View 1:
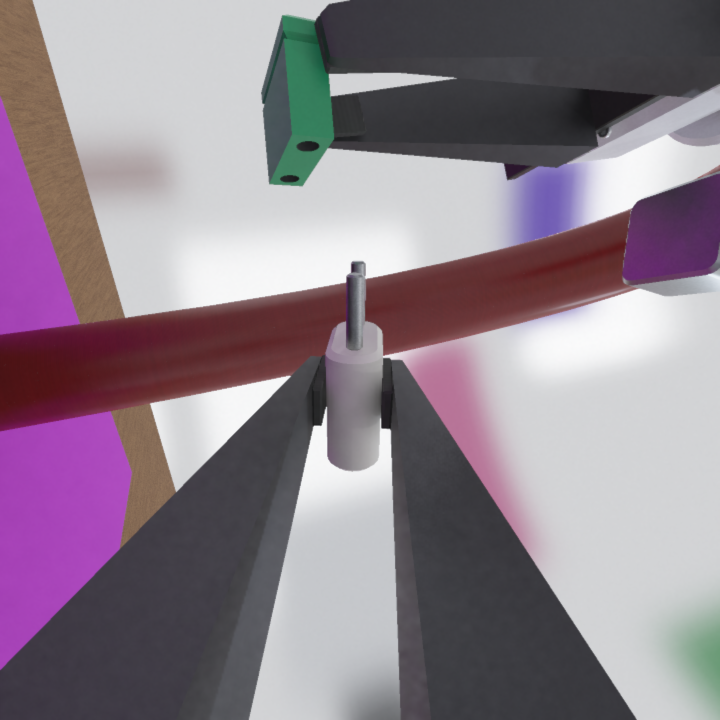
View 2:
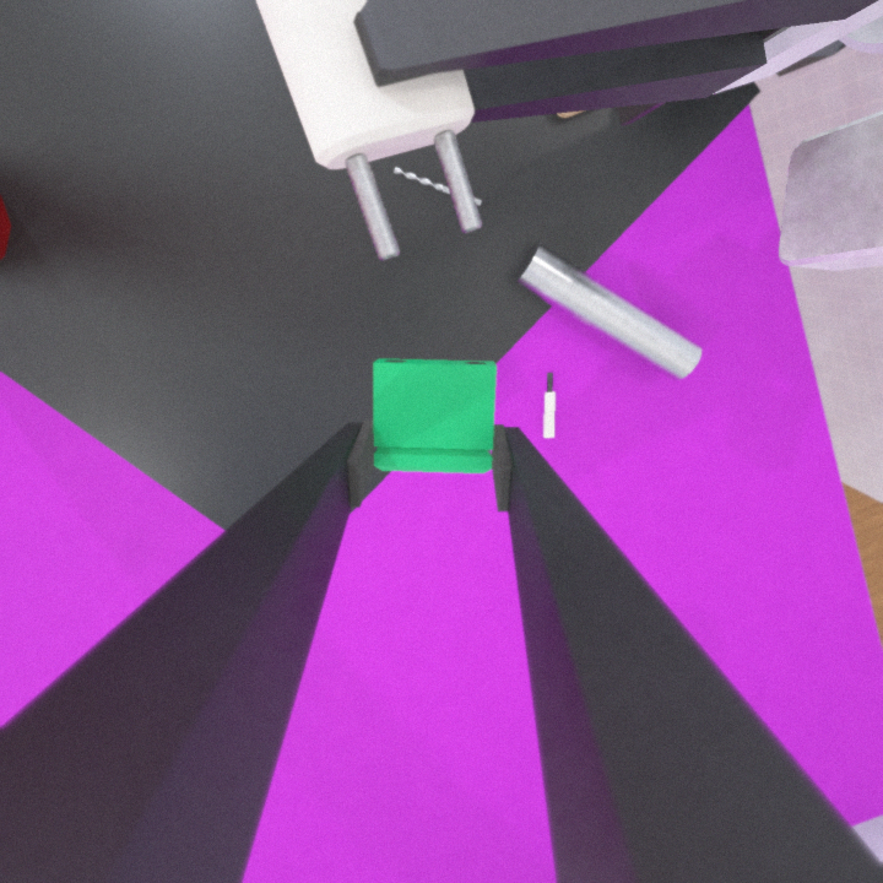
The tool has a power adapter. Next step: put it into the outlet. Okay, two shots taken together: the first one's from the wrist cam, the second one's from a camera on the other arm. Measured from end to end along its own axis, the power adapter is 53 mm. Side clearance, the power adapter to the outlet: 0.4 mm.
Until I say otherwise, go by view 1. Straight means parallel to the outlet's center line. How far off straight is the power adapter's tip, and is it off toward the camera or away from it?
20°, toward the camera
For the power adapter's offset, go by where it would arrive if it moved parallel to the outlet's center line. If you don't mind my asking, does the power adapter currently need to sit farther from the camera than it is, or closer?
closer
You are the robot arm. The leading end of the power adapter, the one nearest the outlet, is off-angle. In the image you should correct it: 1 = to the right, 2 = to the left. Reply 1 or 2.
2
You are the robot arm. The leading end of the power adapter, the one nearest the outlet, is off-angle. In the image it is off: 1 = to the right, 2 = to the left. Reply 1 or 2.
1
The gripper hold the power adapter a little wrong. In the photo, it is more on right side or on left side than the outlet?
Right side
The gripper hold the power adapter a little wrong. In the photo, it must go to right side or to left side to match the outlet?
Left side
